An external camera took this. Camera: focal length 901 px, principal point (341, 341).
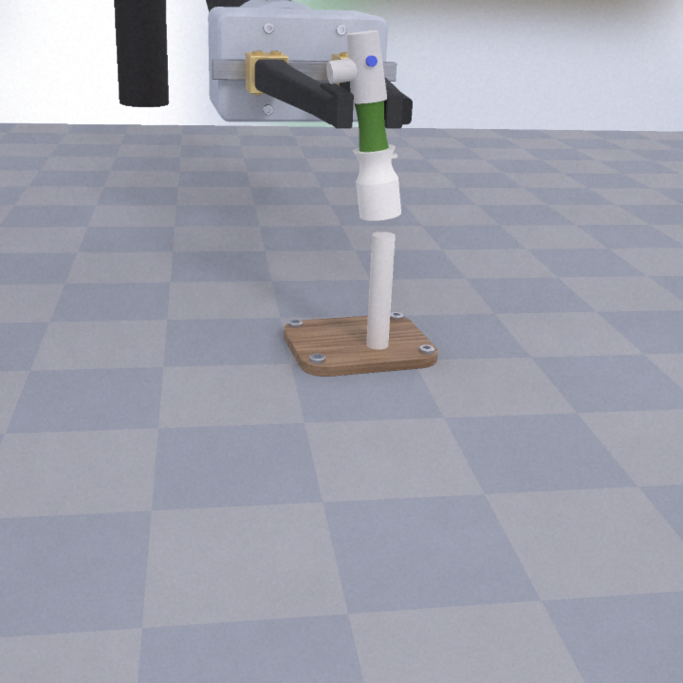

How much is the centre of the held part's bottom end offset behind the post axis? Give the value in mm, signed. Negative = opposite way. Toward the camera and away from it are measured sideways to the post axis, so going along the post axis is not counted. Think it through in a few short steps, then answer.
Lower end at (380, 215), post at (383, 235)
Gap along the axis ≈ 7.0 mm
Pushed straight on, it lands at (379, 234)
Its miss has a component of 0.8 px away from the viewer
Scale that way ≈ 0.75 px/mm
Offset = 0.8 / 0.75 = 1.1 mm
Answer: 1.1
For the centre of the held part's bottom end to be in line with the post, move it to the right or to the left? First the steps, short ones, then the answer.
Lower end at (380, 215), post at (383, 235)
Gap along the axis ≈ 7.0 mm
Pushed straight on, it lands at (379, 234)
Its miss has a component of 4.2 px to the left
Scale that way ≈ 2.71 px/mm
Offset = 4.2 / 2.71 = 1.5 mm
Answer: Right
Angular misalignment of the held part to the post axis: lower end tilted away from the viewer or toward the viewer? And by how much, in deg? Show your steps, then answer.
If it were straight, the held part would be seen about 75° from end-on
It's seen about 75° from end-on
Its tail end leans 75 - 75 = 0°
Answer: 0 deg
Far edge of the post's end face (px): (383, 231)
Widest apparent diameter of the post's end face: 23 px
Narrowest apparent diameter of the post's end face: 6 px
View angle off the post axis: 74 deg
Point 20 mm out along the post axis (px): (386, 181)
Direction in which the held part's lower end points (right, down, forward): [0.11, 0.92, 0.38]
